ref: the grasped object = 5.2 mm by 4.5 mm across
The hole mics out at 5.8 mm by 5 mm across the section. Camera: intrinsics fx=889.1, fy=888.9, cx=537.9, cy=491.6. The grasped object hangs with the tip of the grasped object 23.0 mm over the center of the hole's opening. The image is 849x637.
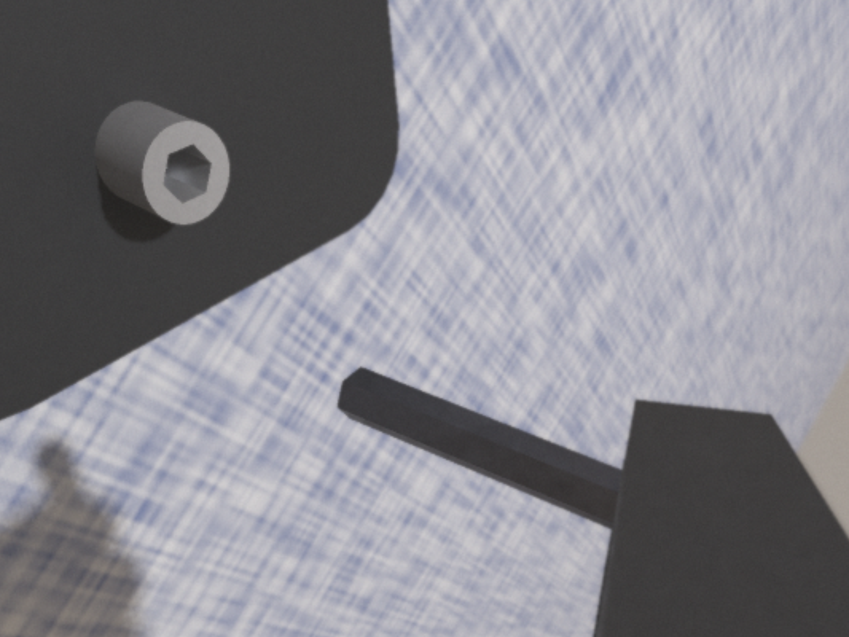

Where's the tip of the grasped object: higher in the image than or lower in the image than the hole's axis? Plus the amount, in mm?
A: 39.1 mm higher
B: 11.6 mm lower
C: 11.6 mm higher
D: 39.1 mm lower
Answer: B

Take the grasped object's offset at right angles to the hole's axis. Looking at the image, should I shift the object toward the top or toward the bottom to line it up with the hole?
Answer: Shift it toward the top of the image.
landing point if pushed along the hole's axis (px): (194, 306)
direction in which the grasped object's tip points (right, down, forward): [-0.86, -0.36, 0.35]
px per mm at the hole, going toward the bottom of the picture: 10.4
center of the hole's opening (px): (187, 174)
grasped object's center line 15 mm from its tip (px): (485, 446)
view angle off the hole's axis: 39°

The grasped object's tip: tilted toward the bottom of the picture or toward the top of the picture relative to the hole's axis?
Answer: down

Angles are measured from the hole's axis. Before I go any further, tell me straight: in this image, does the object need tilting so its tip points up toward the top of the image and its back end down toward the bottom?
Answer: Yes

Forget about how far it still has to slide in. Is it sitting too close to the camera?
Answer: No

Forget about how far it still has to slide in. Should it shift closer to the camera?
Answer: Yes

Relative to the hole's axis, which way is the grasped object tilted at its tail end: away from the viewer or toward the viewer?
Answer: away

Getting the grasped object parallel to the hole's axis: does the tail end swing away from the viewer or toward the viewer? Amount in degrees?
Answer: 4° toward
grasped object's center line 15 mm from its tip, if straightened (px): (474, 457)
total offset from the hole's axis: 13.8 mm
